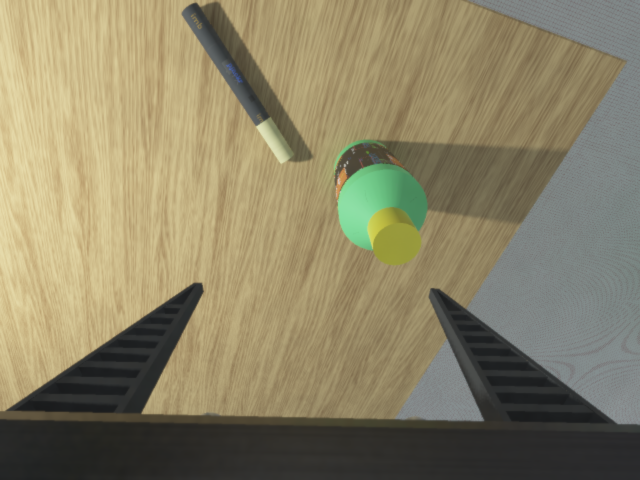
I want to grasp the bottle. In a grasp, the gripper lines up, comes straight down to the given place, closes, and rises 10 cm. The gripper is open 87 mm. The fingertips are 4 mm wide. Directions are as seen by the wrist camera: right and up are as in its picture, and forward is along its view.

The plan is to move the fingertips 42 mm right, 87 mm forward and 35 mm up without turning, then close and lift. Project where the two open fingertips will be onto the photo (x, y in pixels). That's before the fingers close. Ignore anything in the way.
(316, 214) and (447, 218)

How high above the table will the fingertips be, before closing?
126 mm

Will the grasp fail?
No
